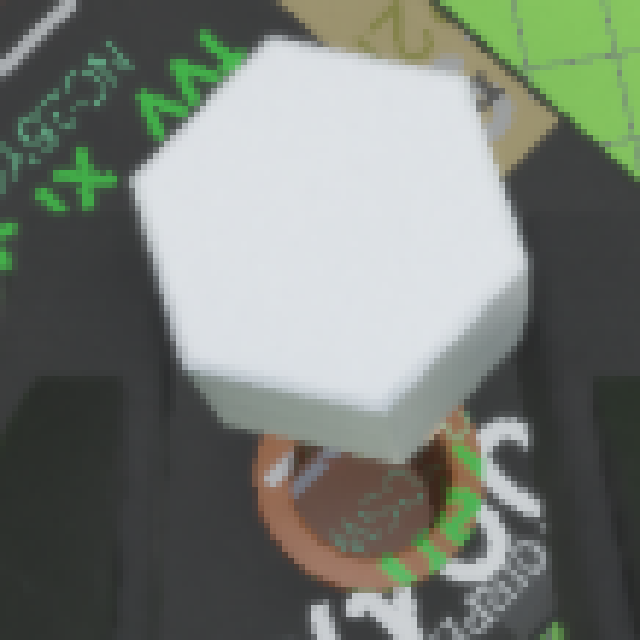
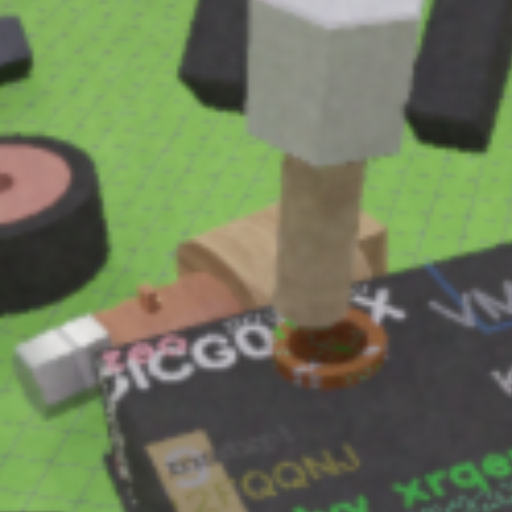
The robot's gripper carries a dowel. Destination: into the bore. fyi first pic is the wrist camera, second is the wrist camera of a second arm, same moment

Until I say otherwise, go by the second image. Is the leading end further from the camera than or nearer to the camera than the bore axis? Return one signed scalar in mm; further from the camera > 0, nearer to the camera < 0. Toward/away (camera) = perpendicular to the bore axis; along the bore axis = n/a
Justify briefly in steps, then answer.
Leading end at (310, 310), bore at (327, 339)
Gap along the axis ≈ 8.2 mm
Pushed straight in, it lands at (312, 357)
Its miss has a component of 17.7 px nearer to the camera
Scale that way ≈ 4.15 px/mm
Offset = 17.7 / 4.15 = 4.3 mm
So: -4.3

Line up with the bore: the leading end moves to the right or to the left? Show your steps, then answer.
Leading end at (310, 310), bore at (327, 339)
Gap along the axis ≈ 8.2 mm
Pushed straight in, it lands at (312, 357)
Its miss has a component of 16.4 px to the left
Scale that way ≈ 6.86 px/mm
Offset = 16.4 / 6.86 = 2.4 mm
So: Right

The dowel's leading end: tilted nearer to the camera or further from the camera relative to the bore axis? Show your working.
If it were straight, the dowel would be seen about 55° from end-on
It's seen about 52° from end-on
Its tail end leans 55 - 52 = 3° nearer to the camera, so its leading end points further from the camera
So: Further

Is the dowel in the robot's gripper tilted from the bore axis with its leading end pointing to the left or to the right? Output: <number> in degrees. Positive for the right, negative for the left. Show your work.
Leading end at (310, 310)
30 mm back along its center line: (329, 112)
If it were straight, that would be at (302, 105)
The difference has a component of 26.8 px to the right
At about 8.25 px/mm, that's 26.8 / 8.25 = 3.2 mm
Its tail end leans asin(3.2 / 30) = 6° that way, so its leading end points to the left
So: -6
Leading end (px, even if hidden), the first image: (381, 388)
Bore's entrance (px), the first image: (370, 474)
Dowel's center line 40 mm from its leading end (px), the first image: (334, 245)
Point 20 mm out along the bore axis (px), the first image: (386, 427)
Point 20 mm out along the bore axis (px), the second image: (324, 218)
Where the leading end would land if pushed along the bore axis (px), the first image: (375, 409)
